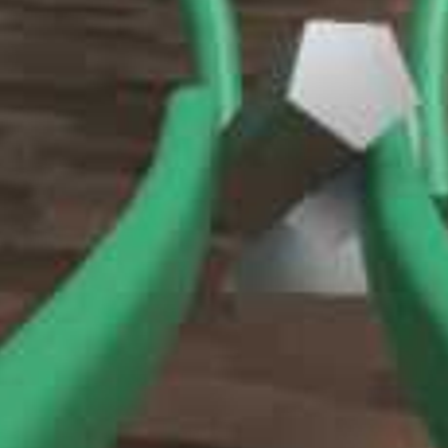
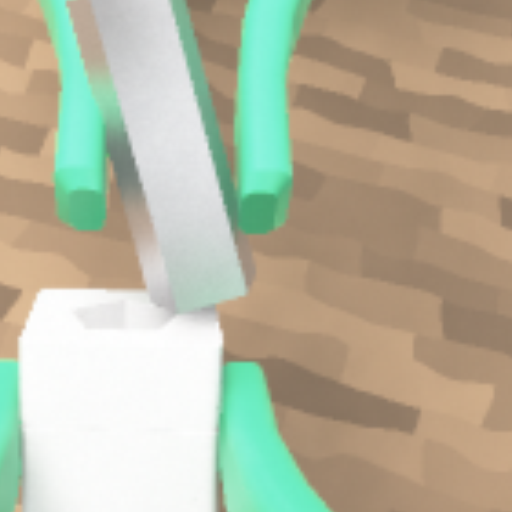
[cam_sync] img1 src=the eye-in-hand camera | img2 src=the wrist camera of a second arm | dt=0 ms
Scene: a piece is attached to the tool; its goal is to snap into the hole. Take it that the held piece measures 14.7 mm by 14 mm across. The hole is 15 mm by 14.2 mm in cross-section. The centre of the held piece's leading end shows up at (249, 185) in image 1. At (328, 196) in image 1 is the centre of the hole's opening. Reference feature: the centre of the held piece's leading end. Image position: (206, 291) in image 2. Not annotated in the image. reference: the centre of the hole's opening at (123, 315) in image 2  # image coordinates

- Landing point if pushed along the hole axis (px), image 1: (249, 192)
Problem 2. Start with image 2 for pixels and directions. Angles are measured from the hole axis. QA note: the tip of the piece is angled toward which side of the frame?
Right
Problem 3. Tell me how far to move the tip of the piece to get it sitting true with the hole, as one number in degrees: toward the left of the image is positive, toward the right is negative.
16.3°
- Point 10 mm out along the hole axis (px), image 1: (331, 175)
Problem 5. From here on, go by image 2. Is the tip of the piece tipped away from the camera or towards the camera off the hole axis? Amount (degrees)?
Away, 1.2°
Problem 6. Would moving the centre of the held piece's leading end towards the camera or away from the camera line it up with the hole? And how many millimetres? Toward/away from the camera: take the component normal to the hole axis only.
0.0 mm
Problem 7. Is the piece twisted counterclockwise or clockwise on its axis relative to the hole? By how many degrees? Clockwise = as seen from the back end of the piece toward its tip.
Counterclockwise, 5.5°
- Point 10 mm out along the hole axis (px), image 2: (124, 241)
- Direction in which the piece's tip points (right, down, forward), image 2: [0.27, 0.94, 0.19]
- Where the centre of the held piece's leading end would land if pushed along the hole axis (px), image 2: (205, 317)
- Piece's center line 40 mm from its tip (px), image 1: (349, 82)
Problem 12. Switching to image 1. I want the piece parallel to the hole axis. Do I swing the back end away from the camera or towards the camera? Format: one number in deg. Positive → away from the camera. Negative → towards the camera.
-1.3
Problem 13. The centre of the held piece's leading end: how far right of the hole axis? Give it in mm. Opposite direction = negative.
-10.8
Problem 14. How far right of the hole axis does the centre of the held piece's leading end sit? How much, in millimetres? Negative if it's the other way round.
-10.8
